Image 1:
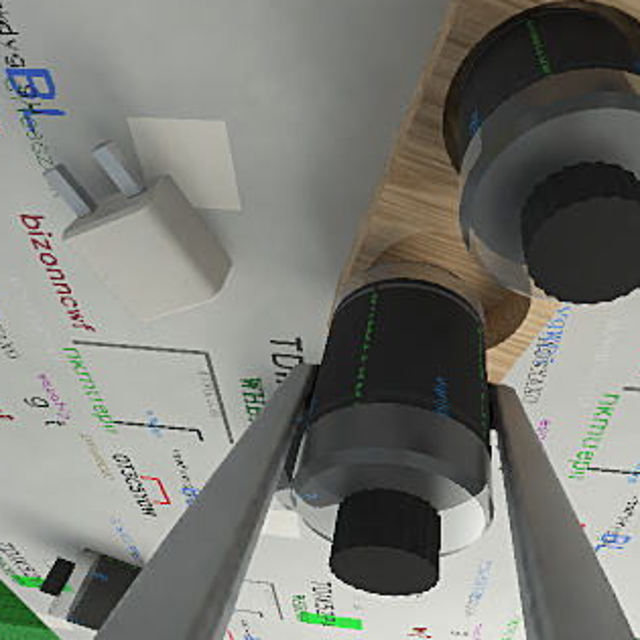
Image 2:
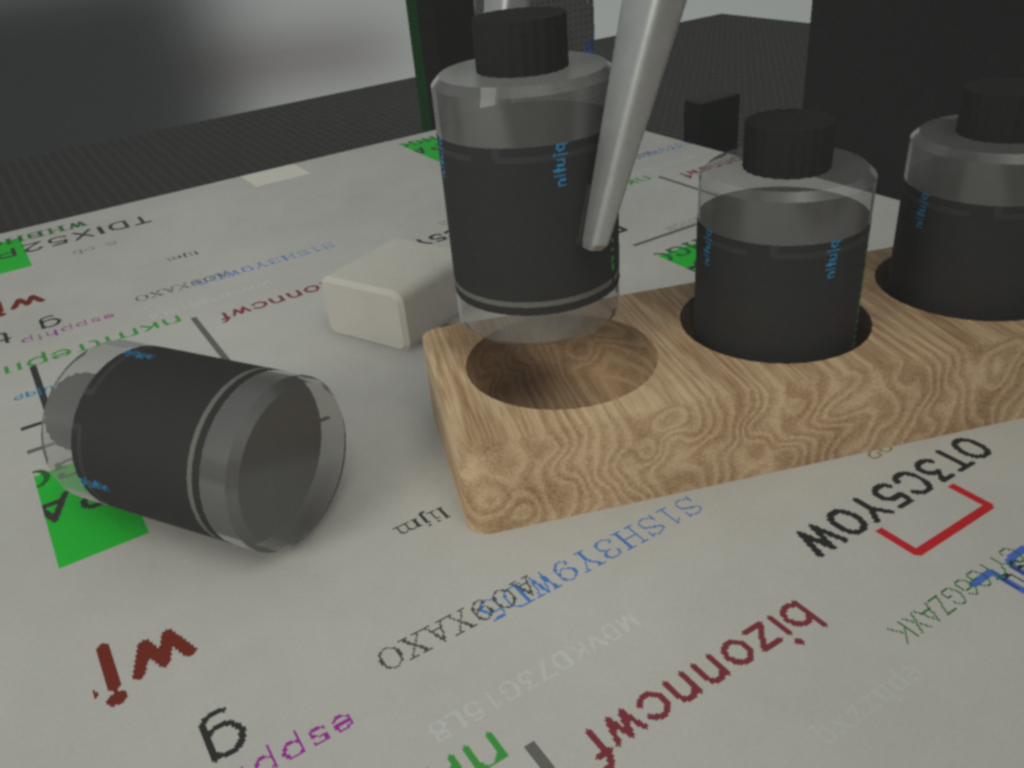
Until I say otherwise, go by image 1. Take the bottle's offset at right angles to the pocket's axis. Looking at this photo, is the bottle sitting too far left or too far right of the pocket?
It's sitting too far left.

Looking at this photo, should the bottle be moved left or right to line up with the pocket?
It should be moved right.

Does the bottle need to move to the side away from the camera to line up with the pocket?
Yes
